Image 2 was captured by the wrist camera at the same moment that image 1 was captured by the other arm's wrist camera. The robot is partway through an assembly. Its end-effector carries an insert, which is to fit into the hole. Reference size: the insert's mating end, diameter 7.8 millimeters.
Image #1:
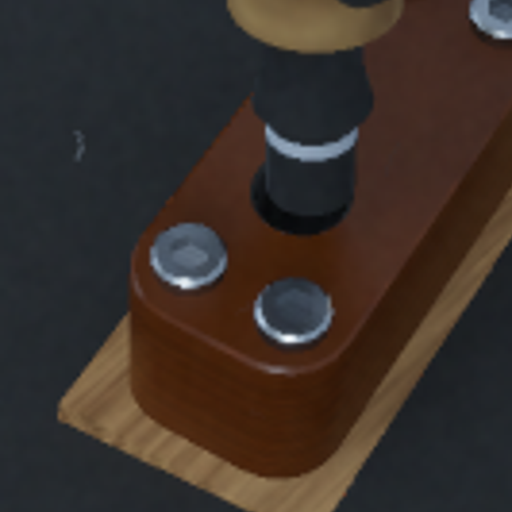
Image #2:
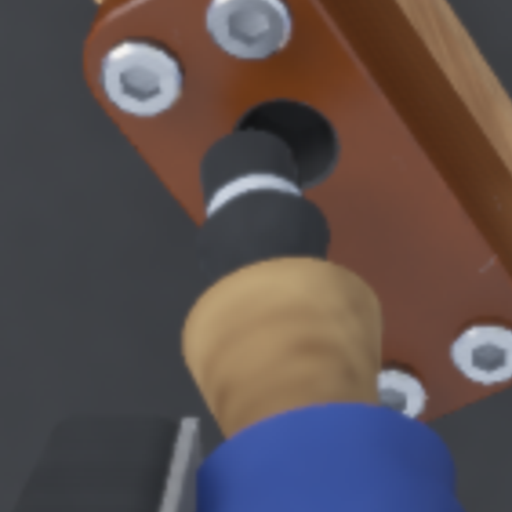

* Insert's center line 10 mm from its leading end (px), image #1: (312, 95)
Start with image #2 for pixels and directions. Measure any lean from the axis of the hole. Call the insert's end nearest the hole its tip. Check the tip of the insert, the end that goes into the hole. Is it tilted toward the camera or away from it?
Toward the camera
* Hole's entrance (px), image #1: (302, 192)
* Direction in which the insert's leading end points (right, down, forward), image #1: [-0.05, 0.86, 0.51]
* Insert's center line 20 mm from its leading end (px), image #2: (283, 332)
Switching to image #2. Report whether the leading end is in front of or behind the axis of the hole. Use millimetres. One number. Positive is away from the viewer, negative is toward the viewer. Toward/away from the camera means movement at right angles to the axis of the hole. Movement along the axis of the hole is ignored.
-0.3
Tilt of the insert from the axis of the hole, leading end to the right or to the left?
Left
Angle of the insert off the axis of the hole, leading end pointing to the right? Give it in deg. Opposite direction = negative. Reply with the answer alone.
-15
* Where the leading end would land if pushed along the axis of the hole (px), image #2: (253, 136)
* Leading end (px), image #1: (310, 187)
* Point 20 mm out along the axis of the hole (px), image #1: (314, 52)
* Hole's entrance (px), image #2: (285, 146)
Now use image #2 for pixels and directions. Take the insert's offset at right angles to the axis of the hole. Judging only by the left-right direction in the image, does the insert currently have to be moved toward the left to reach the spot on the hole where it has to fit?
No
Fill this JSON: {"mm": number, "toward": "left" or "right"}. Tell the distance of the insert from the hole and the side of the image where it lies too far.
{"mm": 2.8, "toward": "left"}
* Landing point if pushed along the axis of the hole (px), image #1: (307, 218)
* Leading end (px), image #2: (246, 166)
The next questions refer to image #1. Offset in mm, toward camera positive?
2.7 mm
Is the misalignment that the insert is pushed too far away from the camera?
No
